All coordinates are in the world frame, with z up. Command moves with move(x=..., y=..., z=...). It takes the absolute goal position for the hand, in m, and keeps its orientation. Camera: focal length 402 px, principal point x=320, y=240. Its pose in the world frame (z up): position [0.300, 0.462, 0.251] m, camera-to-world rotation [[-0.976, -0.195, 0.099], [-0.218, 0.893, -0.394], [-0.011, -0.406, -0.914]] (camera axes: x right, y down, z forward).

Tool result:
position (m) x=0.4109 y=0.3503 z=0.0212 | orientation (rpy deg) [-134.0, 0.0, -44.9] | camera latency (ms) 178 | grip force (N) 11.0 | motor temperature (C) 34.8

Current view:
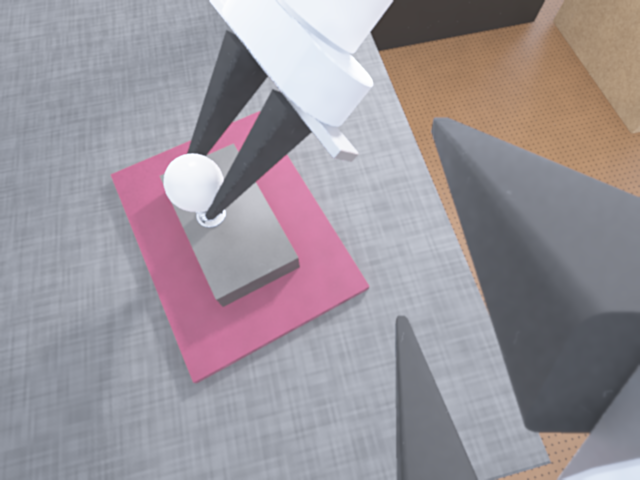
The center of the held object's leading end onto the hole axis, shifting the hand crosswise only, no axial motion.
move(x=0.4114, y=0.3502, z=0.0212)

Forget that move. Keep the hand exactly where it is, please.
move(x=0.4109, y=0.3503, z=0.0212)
